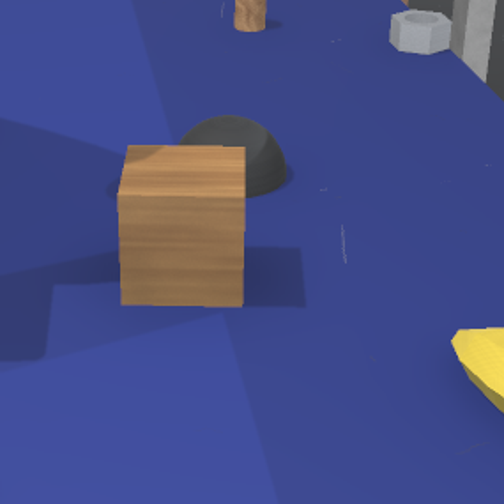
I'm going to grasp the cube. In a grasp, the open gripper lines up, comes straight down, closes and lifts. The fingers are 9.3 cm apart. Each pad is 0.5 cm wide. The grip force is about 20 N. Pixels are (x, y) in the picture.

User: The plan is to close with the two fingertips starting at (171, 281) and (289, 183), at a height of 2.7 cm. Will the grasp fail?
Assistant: Yes
